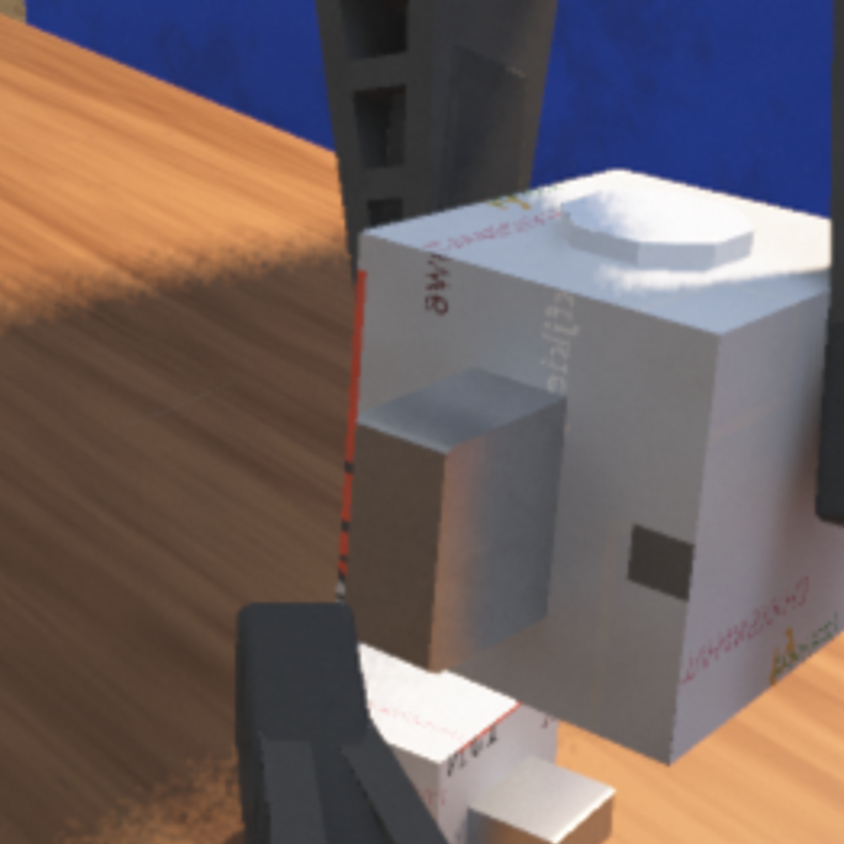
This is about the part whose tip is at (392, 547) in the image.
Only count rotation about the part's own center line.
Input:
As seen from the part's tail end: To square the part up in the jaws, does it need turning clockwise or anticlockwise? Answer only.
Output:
clockwise

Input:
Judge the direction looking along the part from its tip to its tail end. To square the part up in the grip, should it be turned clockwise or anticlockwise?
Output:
anticlockwise

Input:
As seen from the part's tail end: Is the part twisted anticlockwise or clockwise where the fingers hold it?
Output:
anticlockwise
